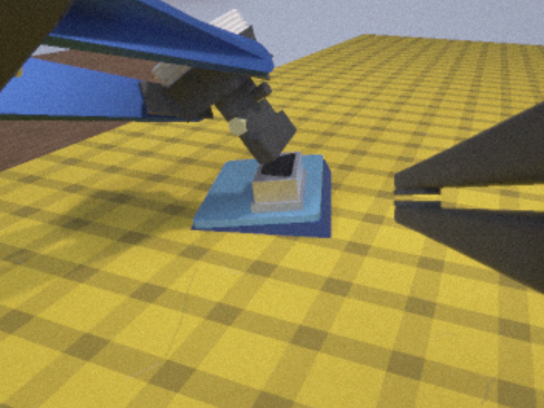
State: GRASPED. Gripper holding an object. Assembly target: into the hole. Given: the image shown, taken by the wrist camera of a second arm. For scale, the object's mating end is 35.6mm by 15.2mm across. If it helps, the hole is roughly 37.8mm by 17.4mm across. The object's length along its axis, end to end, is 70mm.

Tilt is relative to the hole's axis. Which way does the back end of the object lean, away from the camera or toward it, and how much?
Away from the camera, 6 degrees.
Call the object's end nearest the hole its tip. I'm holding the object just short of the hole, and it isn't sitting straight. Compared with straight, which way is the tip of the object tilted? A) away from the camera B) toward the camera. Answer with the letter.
B
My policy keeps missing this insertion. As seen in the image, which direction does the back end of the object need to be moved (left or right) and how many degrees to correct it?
Right, 29 degrees
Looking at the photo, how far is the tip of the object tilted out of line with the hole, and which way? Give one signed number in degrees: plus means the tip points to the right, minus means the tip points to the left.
29°
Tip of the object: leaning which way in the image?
Right
